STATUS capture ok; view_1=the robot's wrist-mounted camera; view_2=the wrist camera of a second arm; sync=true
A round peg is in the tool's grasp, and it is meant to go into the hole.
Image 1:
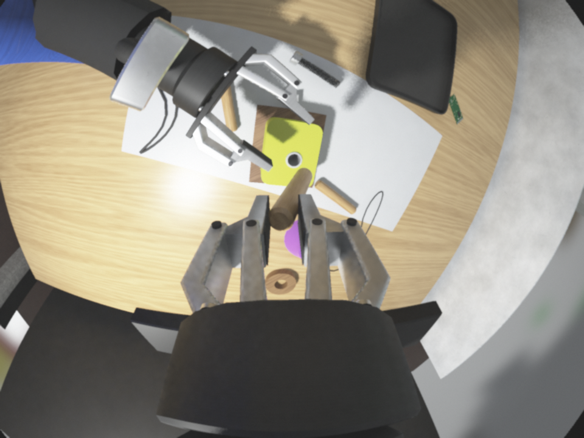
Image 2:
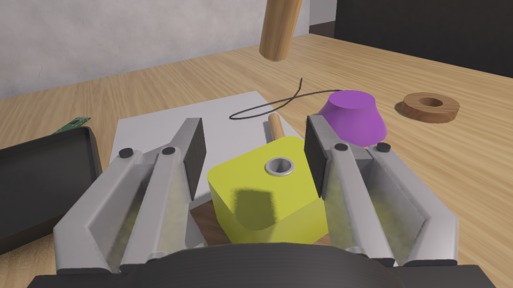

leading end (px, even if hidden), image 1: x=304, y=175
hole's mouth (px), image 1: x=294, y=160
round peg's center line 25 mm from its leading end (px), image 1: x=299, y=184
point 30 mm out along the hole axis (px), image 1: x=298, y=167
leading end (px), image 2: x=272, y=55
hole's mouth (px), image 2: x=279, y=165
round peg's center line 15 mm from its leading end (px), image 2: x=279, y=25
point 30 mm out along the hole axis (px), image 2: x=278, y=126
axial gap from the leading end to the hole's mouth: 73.7 mm
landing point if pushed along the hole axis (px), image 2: x=277, y=171
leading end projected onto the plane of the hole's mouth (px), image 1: x=291, y=155
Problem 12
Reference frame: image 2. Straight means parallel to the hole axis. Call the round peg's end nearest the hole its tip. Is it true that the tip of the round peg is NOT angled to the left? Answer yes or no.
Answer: no
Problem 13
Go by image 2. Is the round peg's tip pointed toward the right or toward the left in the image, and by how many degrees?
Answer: Toward the left, 13°
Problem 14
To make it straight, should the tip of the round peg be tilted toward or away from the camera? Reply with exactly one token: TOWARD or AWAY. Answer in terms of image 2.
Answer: TOWARD
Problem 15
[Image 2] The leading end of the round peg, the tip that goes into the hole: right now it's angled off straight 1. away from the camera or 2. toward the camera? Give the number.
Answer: 1
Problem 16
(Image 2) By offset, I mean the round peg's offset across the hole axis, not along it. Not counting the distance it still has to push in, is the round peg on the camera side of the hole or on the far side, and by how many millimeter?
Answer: On the camera side, 6.6 mm.
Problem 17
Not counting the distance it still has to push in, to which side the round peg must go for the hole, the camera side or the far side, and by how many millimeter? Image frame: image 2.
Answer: To the far side, 6.6 mm.
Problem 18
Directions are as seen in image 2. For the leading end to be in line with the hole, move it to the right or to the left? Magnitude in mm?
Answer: 1.8 mm right
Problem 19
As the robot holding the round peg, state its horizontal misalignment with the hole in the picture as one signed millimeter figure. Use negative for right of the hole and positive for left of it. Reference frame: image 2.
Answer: +1.8 mm
